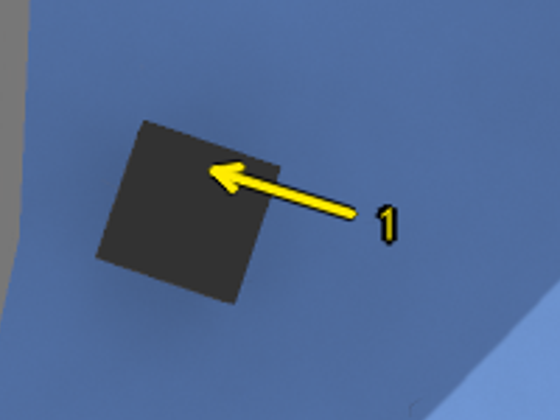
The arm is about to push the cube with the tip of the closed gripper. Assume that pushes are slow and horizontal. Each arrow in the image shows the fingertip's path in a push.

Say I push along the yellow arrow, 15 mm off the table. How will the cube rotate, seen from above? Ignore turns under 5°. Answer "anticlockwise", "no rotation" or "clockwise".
anticlockwise
